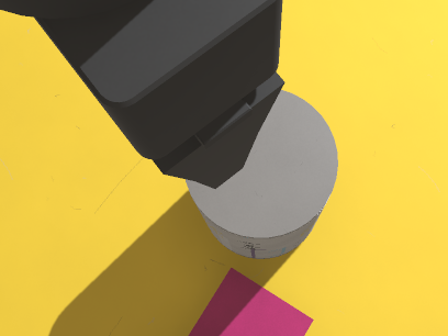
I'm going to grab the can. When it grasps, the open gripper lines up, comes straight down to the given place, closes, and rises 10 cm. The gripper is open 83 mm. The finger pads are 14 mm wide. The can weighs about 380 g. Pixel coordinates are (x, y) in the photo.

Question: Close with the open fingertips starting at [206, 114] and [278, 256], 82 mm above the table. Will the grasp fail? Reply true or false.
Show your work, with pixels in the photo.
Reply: Way in: clear.
The fingers overlap it by 28 mm from their tips.
Width at the pads: 73 mm
Once gripped, the pads press on it about 5° from head-on.
Weight: about 380 g
Center of mass: [261, 182], 12 mm horizontally from the middle of where it's gripped
The pads can hold that.
Answer: false
